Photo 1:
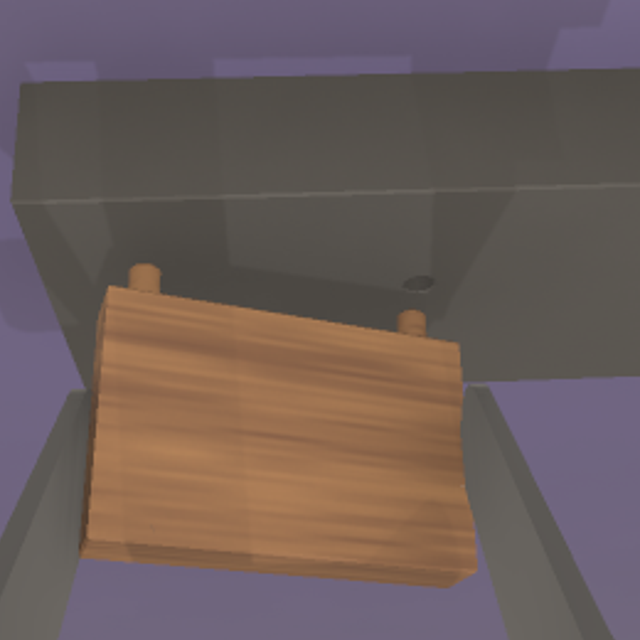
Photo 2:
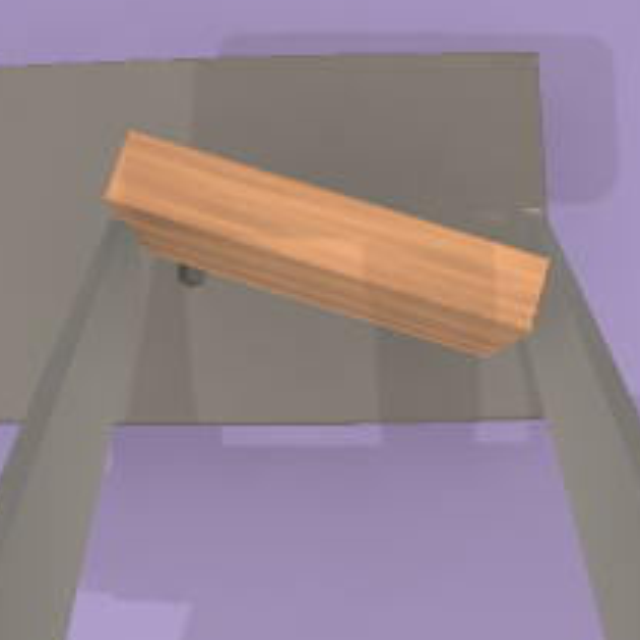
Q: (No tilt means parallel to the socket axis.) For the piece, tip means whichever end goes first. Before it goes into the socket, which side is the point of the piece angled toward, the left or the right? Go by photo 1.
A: It's angled toward the right.
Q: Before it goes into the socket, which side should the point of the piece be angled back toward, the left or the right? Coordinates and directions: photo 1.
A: It should be angled back toward the left.
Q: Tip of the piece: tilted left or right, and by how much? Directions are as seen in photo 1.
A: Right by 2.4°
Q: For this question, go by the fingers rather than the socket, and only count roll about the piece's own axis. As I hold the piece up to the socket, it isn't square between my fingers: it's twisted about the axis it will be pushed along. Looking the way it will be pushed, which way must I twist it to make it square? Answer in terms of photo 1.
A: Counterclockwise
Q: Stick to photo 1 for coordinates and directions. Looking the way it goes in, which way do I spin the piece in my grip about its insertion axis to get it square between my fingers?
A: Counterclockwise
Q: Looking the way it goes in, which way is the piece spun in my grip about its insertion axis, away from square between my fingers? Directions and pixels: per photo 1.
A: Clockwise
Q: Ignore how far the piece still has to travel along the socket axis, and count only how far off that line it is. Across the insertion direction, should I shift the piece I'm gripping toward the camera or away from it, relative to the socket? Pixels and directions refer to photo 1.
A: I should shift it away from the camera.
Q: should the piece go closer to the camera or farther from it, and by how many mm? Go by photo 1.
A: farther from the camera, 2.7 mm
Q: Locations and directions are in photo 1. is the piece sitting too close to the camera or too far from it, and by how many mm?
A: too close to the camera, 2.7 mm
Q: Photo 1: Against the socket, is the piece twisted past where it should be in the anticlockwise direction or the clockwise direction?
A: clockwise
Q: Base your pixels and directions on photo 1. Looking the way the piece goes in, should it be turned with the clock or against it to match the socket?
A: Against it
